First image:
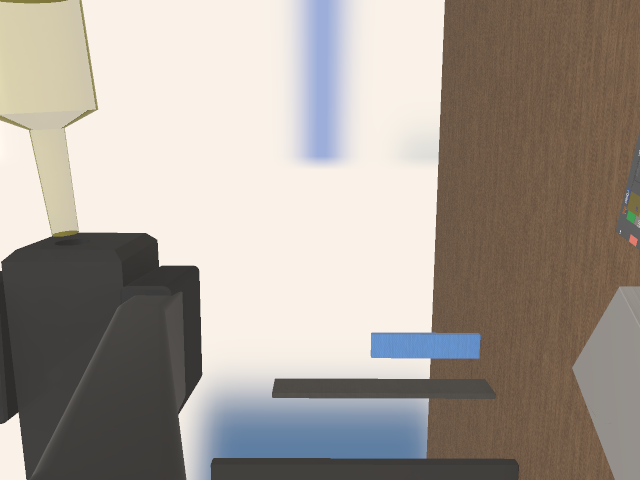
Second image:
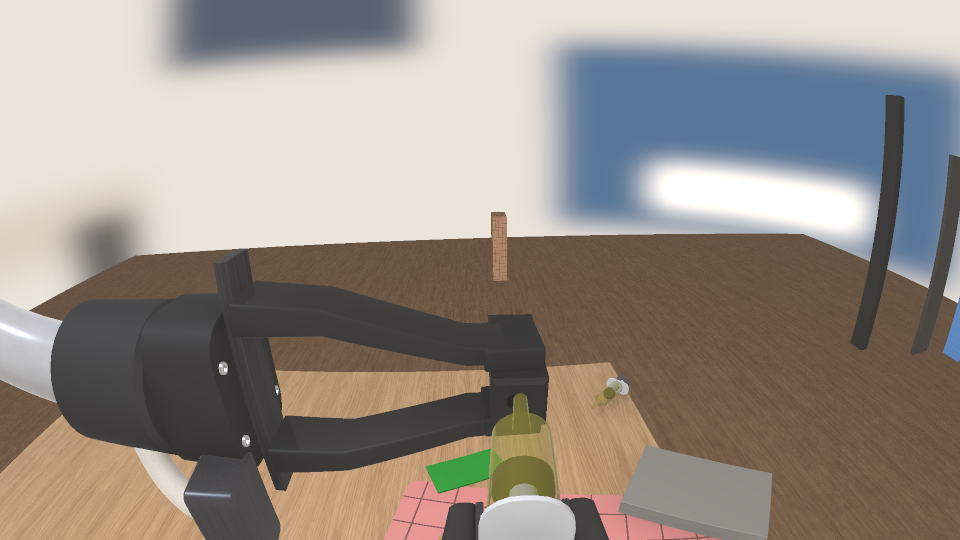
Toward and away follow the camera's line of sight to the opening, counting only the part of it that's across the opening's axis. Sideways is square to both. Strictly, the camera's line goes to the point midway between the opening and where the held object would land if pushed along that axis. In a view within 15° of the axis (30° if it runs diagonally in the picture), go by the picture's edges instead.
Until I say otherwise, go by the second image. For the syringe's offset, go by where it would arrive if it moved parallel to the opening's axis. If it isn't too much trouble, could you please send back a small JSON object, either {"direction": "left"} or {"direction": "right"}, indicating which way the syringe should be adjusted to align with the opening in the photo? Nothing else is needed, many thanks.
{"direction": "left"}

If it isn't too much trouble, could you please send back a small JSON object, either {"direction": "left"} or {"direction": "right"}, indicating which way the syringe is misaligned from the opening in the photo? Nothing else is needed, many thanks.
{"direction": "right"}

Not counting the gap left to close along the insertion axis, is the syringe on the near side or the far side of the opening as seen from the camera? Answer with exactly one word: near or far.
near

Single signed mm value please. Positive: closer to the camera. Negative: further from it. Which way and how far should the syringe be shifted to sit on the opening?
-2

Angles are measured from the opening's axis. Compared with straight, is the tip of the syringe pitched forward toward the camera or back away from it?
The tip is pitched back away from the camera.

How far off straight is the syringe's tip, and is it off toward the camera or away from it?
3.5°, away from the camera

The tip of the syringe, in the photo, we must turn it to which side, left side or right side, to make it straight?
left

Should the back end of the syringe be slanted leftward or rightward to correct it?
It should be slanted rightward.

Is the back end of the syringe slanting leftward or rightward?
It slants leftward.
